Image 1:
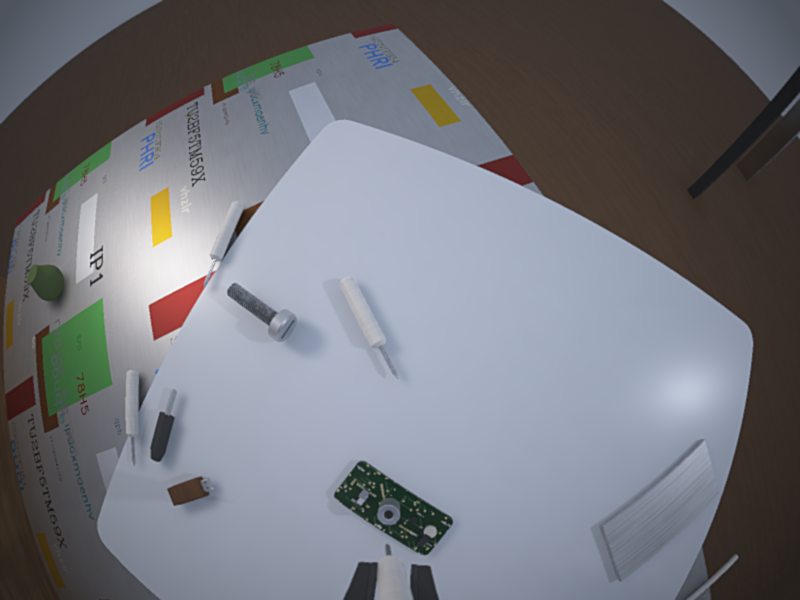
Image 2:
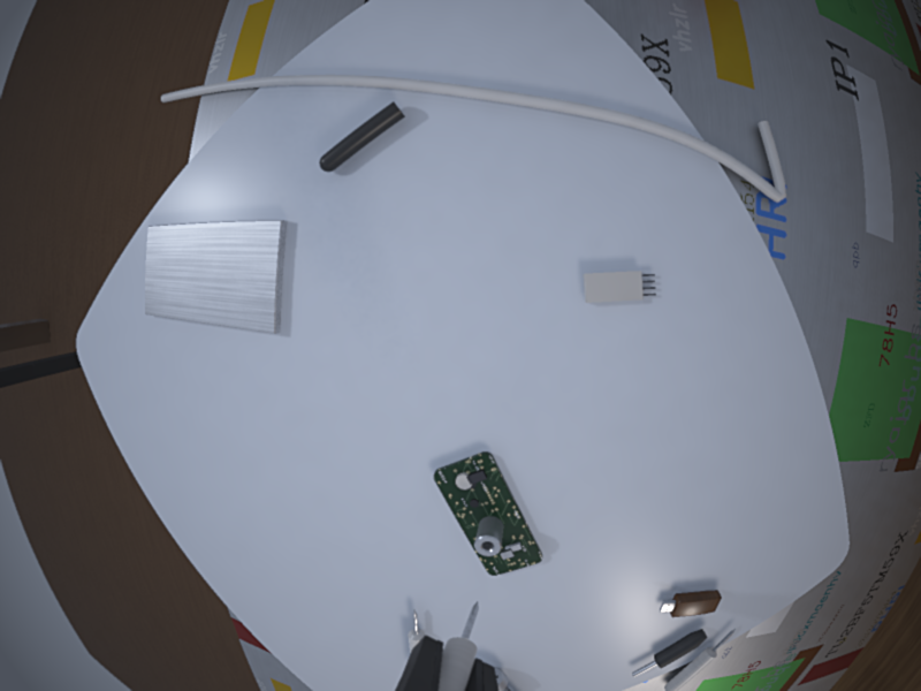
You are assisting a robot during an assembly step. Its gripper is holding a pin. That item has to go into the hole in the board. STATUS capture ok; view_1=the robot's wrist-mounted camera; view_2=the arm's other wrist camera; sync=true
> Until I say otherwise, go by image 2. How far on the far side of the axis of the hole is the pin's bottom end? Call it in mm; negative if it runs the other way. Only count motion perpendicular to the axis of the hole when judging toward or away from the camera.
-2
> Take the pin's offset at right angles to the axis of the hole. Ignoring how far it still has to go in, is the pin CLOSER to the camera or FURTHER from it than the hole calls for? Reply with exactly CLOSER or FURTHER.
CLOSER
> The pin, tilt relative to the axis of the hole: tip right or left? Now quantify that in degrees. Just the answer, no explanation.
5° right
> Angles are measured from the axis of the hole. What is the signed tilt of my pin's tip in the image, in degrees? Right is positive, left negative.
5°
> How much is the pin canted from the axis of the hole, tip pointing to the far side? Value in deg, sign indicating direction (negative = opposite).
3
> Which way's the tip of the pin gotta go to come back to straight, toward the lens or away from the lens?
Toward
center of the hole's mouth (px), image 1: (388, 515)
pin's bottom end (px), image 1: (386, 543)
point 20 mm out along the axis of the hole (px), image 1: (386, 527)
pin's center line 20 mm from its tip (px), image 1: (389, 563)
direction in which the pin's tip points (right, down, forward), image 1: [-0.08, 0.31, 0.95]
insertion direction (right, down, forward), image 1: [0.02, 0.32, 0.95]
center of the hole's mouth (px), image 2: (487, 546)
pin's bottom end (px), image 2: (477, 601)
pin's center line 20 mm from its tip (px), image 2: (463, 641)
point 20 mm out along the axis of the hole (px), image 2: (482, 577)
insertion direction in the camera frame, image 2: [0.17, -0.14, 0.98]
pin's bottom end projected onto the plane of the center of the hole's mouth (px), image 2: (488, 542)
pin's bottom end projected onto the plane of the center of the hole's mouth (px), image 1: (390, 518)
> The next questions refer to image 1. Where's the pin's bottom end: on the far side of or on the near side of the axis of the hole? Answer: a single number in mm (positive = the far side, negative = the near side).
2
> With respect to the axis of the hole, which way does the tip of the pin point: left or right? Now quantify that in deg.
6° left
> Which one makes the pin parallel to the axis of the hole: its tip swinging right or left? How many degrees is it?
6° right
